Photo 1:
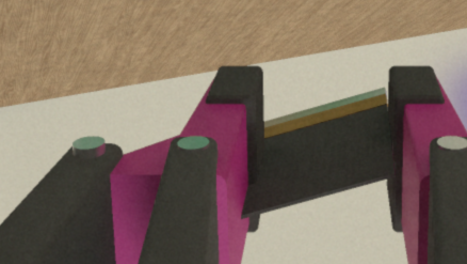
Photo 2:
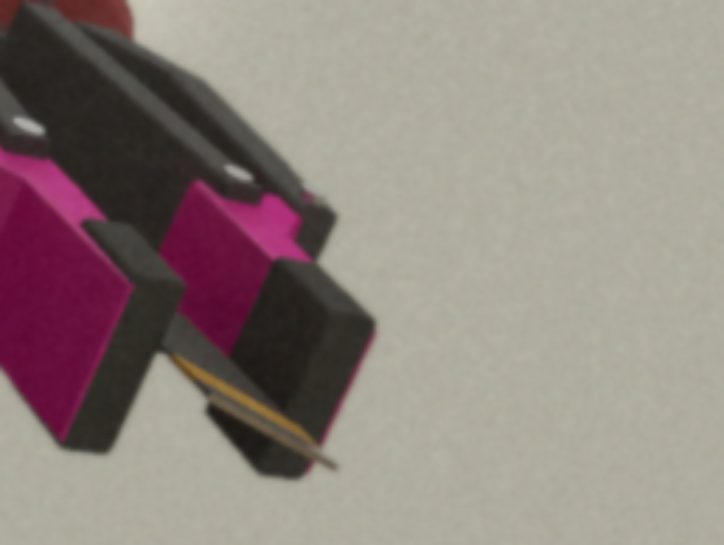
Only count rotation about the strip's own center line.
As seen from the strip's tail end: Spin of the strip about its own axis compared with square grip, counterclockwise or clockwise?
counterclockwise

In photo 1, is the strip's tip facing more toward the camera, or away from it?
away

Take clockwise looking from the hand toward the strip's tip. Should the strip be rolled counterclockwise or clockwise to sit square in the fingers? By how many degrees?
clockwise, 17°

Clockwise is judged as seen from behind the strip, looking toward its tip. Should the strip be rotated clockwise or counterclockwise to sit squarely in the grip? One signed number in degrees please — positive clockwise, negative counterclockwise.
17
